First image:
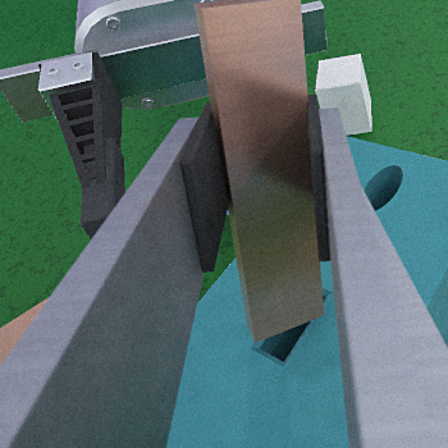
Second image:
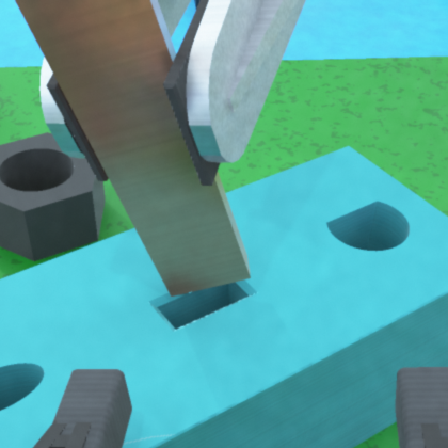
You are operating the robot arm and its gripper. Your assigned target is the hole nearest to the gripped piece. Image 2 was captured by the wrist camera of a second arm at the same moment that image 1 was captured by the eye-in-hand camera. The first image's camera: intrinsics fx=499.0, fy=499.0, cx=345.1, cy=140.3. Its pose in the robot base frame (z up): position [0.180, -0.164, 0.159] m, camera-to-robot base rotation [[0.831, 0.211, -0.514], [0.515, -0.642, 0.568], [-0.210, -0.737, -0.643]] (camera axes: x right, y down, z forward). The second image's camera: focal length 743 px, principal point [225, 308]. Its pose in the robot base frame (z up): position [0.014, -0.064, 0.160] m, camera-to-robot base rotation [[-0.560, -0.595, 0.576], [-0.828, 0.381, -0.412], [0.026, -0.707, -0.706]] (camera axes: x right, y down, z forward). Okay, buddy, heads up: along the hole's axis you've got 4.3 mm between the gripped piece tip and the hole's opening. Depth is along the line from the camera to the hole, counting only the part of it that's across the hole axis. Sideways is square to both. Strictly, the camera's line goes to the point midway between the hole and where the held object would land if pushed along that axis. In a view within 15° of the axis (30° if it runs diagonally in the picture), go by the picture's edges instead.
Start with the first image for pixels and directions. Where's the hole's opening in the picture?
[292, 319]

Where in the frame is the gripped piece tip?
[285, 320]

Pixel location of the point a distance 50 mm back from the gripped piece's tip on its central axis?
[263, 136]

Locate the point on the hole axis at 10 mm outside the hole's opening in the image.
[280, 298]

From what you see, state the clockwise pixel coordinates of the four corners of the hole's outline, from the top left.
[301, 283], [325, 294], [282, 359], [257, 345]

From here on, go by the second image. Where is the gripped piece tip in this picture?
[209, 275]

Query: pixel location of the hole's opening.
[203, 297]

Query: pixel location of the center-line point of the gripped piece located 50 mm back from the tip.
[132, 99]

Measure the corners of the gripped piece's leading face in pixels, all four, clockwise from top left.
[169, 273], [247, 255], [250, 278], [171, 297]

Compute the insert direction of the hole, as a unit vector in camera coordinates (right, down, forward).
[-0.03, 0.71, 0.71]

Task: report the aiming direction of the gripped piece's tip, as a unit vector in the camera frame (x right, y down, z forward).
[0.24, 0.55, 0.80]

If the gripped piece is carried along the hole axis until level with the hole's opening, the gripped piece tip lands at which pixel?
[209, 290]

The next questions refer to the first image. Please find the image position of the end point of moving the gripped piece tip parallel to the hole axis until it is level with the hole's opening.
[290, 328]

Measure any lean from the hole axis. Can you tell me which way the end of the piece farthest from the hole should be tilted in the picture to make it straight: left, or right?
Left

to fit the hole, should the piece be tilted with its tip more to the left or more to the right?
right

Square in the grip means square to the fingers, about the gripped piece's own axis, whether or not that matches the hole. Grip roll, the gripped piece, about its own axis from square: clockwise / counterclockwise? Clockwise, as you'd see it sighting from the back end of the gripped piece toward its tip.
counterclockwise

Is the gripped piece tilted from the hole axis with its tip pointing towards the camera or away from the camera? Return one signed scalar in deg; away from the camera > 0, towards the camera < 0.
-9

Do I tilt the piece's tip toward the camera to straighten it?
No.

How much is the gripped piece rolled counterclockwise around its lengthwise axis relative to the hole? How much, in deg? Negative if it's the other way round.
-29

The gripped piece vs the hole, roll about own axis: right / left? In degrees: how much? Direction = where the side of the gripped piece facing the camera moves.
left, 29°

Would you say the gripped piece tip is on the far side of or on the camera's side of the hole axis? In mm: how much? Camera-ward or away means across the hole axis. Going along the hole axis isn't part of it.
camera's side, 2.1 mm

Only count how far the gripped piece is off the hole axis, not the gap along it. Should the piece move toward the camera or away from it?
away
